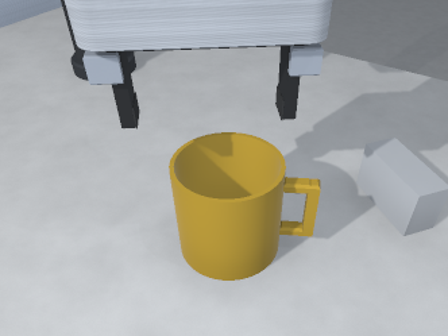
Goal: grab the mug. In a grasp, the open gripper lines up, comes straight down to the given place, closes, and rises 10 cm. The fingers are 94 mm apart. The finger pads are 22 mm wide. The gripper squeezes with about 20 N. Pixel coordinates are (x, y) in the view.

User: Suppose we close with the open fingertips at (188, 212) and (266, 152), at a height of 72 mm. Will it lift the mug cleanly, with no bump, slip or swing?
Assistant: Yes
